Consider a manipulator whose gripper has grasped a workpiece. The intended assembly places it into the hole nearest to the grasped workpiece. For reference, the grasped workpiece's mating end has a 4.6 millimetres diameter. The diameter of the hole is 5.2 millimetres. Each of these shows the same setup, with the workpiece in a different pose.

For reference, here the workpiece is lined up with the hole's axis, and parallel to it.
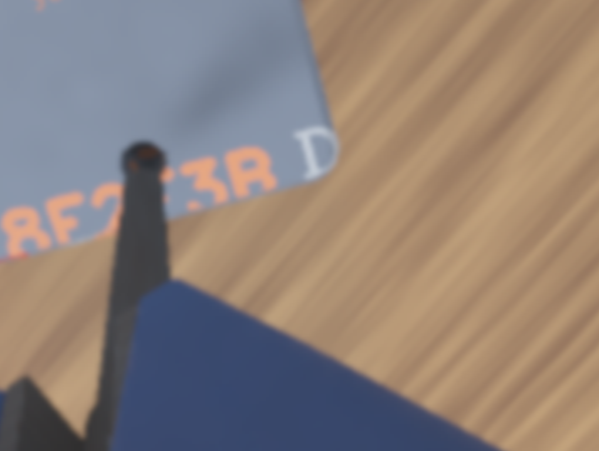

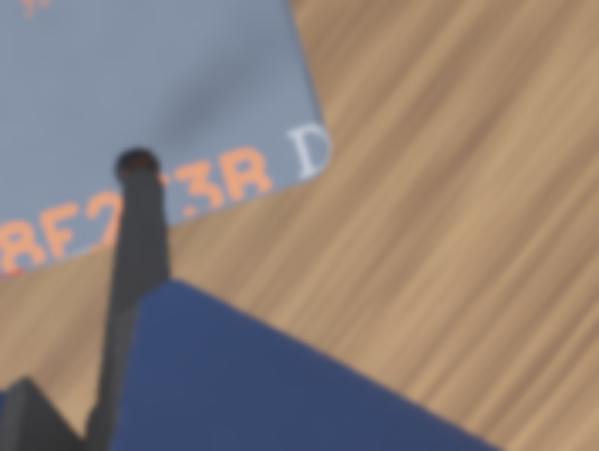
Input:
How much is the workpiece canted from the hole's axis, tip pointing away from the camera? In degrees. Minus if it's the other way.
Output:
-4
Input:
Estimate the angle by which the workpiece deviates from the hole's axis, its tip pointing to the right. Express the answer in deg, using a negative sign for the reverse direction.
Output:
+5
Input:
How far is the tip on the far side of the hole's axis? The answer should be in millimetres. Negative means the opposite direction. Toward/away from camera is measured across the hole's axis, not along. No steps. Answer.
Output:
0
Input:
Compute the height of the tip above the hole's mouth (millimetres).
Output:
5 mm

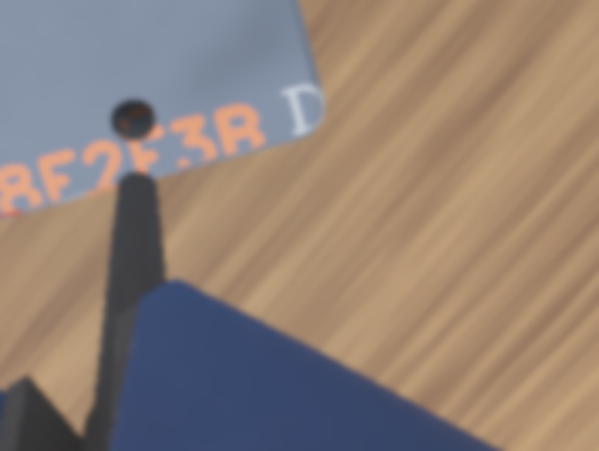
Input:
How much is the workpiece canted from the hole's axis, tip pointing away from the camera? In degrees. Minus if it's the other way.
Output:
0
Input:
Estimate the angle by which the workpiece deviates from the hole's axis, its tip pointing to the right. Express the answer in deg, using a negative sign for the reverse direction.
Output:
0
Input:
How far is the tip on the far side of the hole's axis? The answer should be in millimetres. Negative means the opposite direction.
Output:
+4
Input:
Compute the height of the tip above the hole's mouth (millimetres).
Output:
10 mm
